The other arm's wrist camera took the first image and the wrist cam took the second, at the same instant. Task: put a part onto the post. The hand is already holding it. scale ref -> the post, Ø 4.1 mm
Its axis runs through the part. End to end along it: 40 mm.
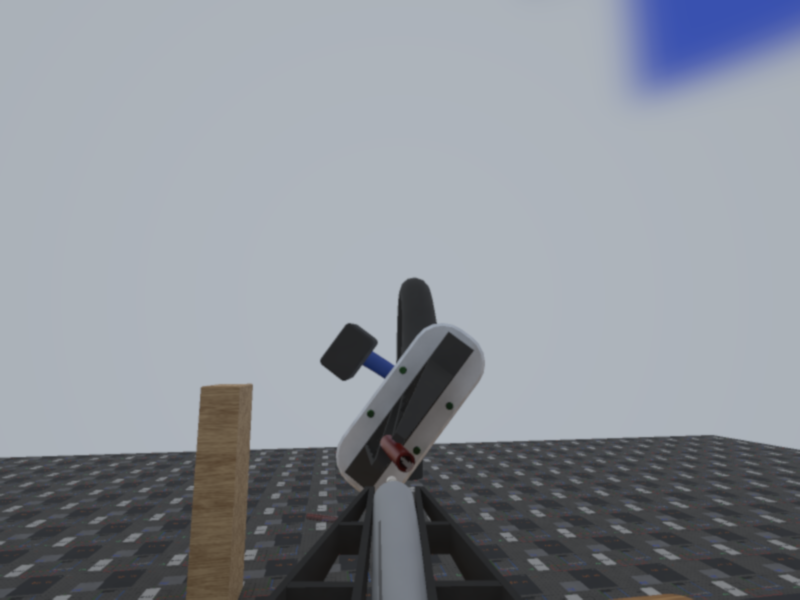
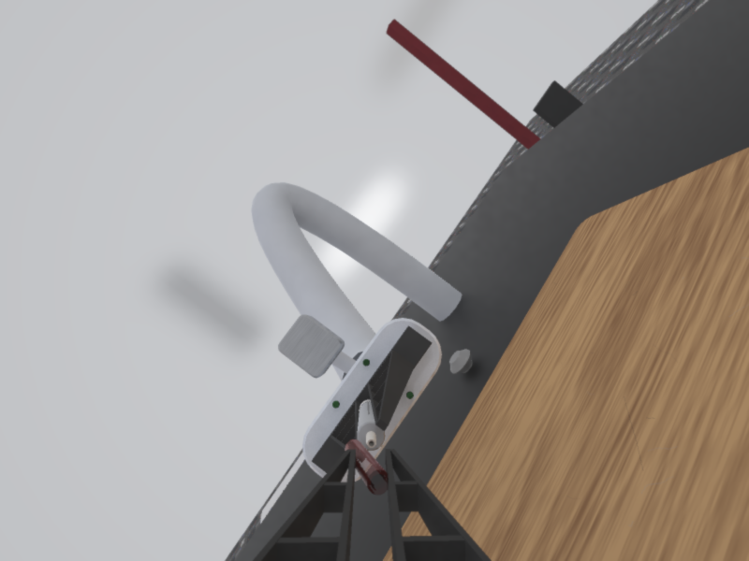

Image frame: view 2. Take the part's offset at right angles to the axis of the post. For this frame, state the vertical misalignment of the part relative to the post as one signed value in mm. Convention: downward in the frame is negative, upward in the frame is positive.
-1 mm

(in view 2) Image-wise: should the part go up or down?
Up

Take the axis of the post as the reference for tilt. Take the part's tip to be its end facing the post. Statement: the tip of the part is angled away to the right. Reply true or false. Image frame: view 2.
false

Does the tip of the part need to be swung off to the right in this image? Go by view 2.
Yes.

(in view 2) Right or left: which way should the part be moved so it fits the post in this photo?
right

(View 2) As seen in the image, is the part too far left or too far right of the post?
Too far left

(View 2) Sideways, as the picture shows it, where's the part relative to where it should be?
Too far left
